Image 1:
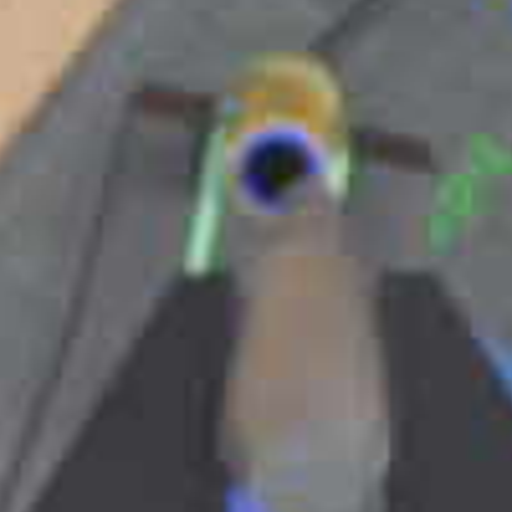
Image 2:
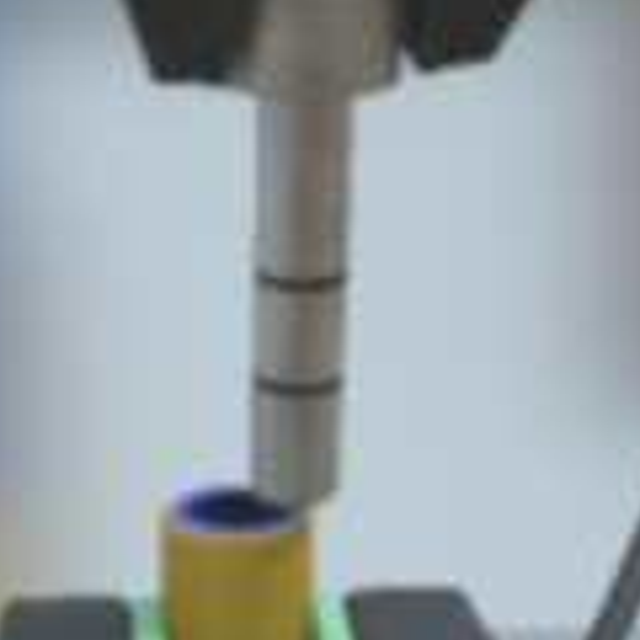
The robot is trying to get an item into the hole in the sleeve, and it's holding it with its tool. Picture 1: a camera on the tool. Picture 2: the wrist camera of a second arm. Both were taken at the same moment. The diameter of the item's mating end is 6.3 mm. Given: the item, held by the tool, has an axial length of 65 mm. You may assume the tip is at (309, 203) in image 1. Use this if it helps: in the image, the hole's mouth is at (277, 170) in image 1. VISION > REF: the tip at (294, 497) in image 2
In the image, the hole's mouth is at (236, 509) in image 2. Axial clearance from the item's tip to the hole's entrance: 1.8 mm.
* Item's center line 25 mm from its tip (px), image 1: (308, 284)
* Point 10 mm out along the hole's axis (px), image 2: (236, 378)
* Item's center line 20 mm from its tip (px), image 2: (302, 227)
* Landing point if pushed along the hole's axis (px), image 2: (294, 520)
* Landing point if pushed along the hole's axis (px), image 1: (309, 199)
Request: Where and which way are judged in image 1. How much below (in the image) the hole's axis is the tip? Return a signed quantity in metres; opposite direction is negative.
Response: 0.0032
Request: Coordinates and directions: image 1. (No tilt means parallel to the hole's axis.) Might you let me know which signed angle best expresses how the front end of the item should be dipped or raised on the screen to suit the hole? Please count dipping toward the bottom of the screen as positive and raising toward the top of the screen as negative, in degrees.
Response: +4°
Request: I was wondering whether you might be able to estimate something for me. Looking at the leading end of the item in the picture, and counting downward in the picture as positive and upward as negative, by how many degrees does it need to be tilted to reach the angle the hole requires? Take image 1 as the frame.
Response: +4°
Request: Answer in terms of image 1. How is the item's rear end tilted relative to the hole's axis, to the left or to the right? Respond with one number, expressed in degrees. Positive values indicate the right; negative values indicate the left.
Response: 0
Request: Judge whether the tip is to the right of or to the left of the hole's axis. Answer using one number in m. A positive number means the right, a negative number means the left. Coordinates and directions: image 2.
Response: 0.0042
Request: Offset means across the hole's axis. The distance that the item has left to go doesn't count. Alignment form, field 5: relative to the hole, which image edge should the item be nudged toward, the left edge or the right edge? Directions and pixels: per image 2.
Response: Left edge
